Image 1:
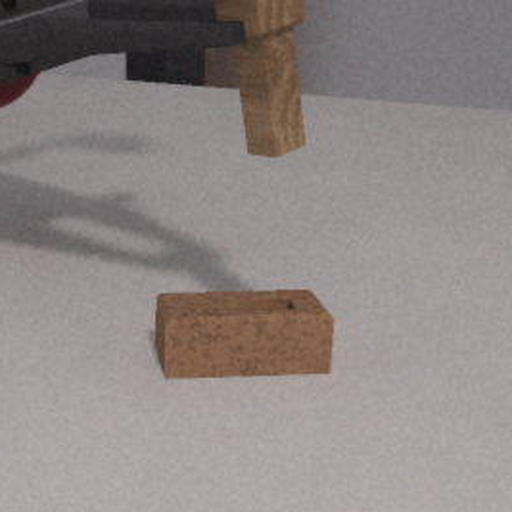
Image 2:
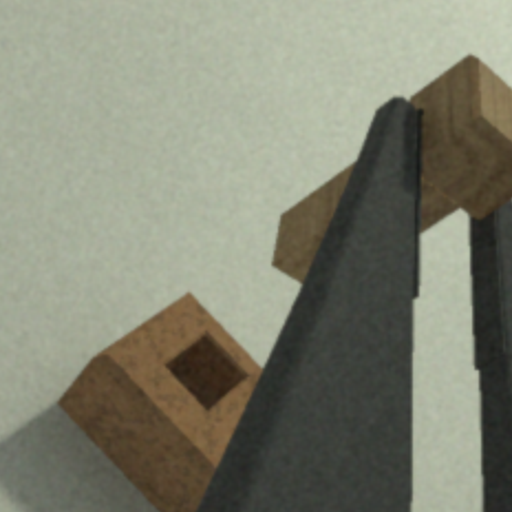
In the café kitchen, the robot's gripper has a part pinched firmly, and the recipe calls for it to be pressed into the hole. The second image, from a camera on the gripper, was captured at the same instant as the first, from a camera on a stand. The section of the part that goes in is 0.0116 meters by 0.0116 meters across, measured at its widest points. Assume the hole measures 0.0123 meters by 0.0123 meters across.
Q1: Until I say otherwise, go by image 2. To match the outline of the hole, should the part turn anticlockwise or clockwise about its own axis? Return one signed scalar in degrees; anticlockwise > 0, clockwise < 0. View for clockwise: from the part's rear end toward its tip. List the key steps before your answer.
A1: Across its tip, its midline runs from [276, 239] to [326, 271]
Matched to the hole, that would run from [282, 228] to [321, 283]
So it's rolled about 33° anticlockwise
So: -33
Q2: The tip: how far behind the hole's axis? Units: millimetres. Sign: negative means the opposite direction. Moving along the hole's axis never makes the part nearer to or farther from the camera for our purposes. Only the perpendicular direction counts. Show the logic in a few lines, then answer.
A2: Image 2: tip at [302, 255], hole at [207, 370]
Image 1: tip at [276, 150], hole at [272, 303]
Let g be the gap along the axis, d the offset away from image 2's camera, and s the offset to the right in image 2
s ≈ -1.2 mm
In image 2 it looks 23.5 mm out along the axis: 0.66 g + 0.75 d = 23.5
In image 1 it looks 42.9 mm out along the axis: 0.96 g - 0.28 d - 0.1 s = 42.9
Solving: g = 42.7 mm, d = -6.3 mm
So: -6.3
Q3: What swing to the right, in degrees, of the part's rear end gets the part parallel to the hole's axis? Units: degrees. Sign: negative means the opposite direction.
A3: -11
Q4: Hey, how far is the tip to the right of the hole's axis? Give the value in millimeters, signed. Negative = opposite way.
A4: -1.2
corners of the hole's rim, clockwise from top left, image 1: [248, 298], [288, 296], [297, 309], [255, 310]
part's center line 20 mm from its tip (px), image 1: [267, 77]
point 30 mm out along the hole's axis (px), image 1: [277, 200]
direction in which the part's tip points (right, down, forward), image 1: [0.18, 0.85, 0.49]
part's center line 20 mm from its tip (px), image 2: [384, 199]
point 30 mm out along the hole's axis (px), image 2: [285, 284]
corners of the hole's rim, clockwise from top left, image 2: [165, 364], [206, 333], [247, 376], [208, 410]
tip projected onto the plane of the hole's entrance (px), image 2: [184, 386]
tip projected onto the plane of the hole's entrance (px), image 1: [269, 297]
